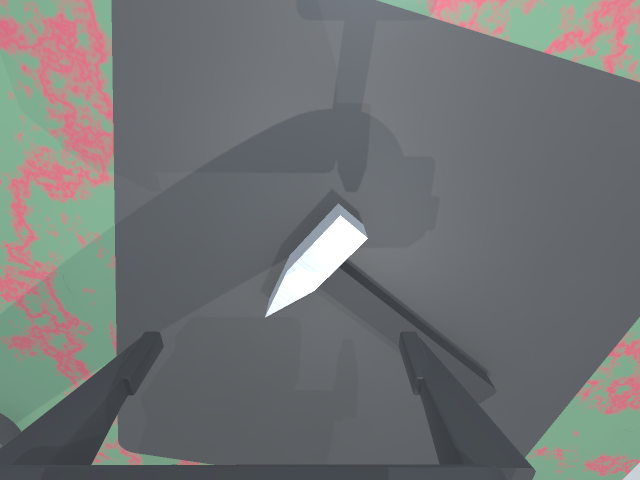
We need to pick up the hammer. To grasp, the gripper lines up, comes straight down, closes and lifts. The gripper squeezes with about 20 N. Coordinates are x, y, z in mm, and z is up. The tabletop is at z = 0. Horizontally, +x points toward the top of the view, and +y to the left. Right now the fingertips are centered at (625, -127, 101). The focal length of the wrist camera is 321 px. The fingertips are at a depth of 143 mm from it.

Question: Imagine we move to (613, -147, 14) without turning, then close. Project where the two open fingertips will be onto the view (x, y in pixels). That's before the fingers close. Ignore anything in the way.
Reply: (249, 268) and (397, 268)

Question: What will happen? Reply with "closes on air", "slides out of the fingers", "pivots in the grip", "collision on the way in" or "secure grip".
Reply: secure grip

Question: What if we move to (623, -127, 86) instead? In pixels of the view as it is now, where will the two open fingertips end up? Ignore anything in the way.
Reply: (176, 323) and (392, 322)

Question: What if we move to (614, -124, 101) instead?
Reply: (161, 358) and (390, 358)

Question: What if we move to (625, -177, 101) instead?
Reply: (277, 339) and (513, 339)
